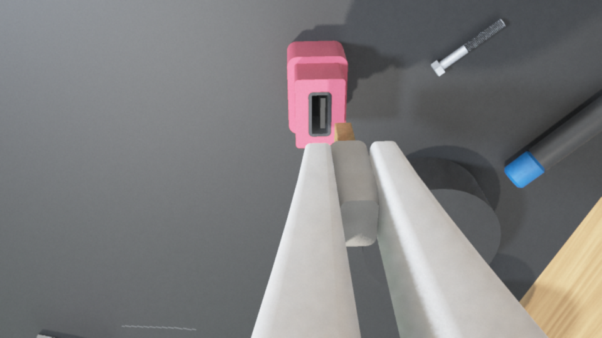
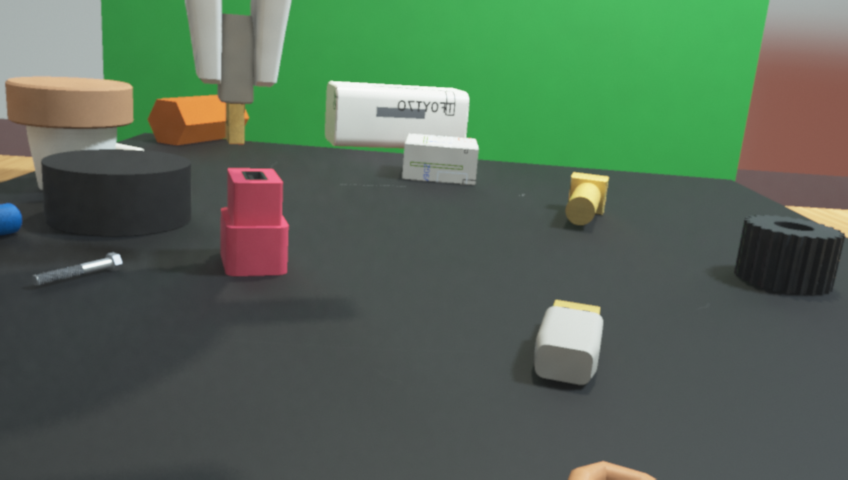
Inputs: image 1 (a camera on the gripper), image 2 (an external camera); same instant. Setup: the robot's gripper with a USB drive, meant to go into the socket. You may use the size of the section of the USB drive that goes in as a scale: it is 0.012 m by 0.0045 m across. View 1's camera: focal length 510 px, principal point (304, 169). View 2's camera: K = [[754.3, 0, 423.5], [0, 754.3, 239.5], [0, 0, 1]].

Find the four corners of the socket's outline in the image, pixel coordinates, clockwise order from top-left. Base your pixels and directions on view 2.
(244, 171), (259, 171), (265, 179), (248, 179)
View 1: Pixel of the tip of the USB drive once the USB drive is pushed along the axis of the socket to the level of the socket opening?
(339, 125)
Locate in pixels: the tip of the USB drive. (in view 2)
(234, 141)
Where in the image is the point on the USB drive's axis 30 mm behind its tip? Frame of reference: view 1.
(354, 205)
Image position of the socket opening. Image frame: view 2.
(254, 175)
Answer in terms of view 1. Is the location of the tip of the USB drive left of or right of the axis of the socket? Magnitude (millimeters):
right, 5.0 mm
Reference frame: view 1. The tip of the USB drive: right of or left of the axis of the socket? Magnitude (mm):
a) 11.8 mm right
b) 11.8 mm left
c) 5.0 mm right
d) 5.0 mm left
c
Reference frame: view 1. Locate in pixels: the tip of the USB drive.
(342, 141)
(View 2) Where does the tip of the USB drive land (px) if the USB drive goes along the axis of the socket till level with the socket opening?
(234, 172)
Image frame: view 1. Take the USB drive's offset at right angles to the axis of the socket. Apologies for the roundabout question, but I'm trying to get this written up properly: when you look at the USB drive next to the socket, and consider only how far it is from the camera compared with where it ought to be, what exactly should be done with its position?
Move it closer to the camera
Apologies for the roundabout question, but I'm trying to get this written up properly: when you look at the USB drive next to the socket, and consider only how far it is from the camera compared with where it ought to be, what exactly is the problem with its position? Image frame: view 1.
It's too far from the camera
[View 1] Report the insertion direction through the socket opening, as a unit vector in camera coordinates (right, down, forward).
[-0.03, -0.53, 0.85]
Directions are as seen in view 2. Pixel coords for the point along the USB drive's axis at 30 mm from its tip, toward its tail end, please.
(235, 38)
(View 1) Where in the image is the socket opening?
(319, 114)
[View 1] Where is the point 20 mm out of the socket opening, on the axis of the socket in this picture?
(324, 149)
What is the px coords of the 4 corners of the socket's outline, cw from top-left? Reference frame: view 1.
(311, 95), (328, 94), (327, 133), (311, 133)
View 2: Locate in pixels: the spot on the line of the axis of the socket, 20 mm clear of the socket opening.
(255, 109)
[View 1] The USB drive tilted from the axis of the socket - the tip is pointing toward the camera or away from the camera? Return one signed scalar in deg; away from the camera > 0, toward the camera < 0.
0
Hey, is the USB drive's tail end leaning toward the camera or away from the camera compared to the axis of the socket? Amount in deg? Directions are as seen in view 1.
0 degrees
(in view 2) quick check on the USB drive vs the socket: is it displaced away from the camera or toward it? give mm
away from the camera, 3.0 mm
